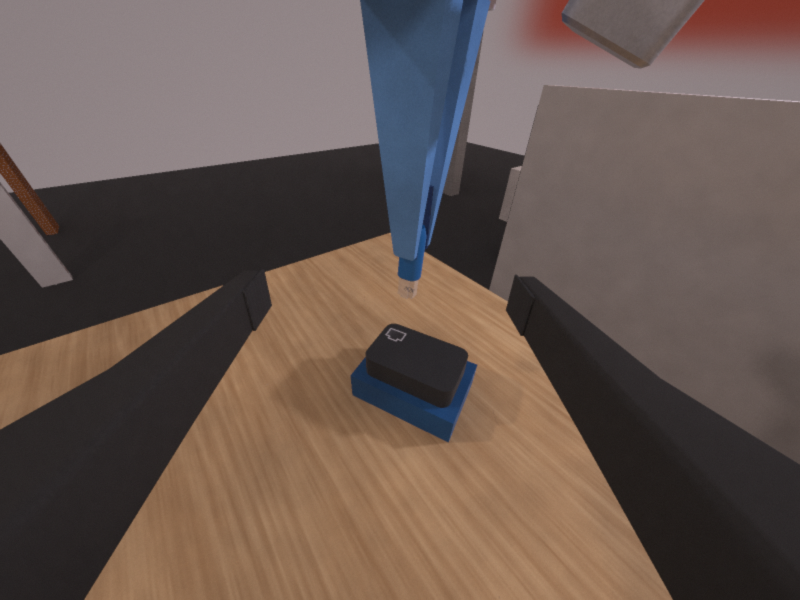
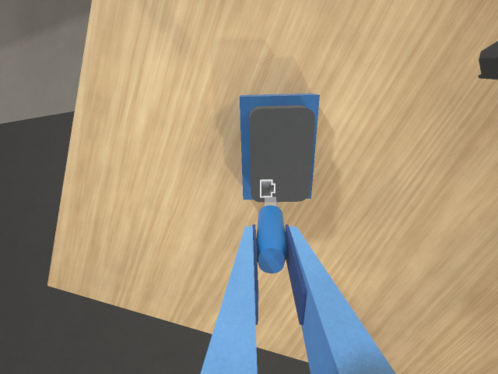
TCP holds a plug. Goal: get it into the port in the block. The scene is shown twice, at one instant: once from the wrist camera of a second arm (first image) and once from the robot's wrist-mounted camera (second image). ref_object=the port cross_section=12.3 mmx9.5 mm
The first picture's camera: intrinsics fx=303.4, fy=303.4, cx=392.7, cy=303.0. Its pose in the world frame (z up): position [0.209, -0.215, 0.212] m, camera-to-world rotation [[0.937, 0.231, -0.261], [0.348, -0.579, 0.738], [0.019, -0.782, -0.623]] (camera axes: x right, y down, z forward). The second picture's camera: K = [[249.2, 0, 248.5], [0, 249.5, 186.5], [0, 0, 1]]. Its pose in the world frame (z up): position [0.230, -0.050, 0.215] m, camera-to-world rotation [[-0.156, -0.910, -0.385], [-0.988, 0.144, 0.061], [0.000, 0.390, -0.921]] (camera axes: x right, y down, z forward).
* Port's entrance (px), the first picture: [395, 334]
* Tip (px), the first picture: [406, 294]
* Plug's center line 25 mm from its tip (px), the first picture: [410, 262]
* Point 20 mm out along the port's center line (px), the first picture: [396, 315]
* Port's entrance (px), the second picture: [266, 188]
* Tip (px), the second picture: [270, 205]
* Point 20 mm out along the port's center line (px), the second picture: [268, 200]
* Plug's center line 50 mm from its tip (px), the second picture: [271, 260]
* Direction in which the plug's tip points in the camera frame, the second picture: [0.07, -0.37, 0.93]
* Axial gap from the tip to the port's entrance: 42.0 mm
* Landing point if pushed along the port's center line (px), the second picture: [265, 179]
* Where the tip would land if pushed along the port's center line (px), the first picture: [404, 337]

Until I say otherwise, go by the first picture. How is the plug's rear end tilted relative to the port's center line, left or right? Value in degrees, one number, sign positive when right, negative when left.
3

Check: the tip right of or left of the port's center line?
Right

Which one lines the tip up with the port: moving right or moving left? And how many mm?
Left, 6.8 mm

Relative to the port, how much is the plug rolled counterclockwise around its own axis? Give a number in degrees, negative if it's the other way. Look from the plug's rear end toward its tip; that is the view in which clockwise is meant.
-1

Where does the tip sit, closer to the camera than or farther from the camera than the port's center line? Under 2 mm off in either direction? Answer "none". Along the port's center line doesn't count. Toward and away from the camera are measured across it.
Closer

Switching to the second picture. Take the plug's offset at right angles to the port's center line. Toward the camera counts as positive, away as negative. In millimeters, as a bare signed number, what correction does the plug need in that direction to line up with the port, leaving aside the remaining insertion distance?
-7.3

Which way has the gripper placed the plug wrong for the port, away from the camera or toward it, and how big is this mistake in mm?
Toward the camera, 7.3 mm.
